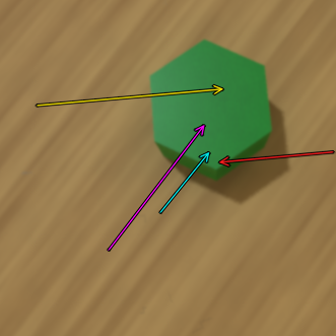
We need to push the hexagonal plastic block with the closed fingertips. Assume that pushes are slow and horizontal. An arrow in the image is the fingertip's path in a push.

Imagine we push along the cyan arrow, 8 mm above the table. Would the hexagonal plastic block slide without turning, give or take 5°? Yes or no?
No
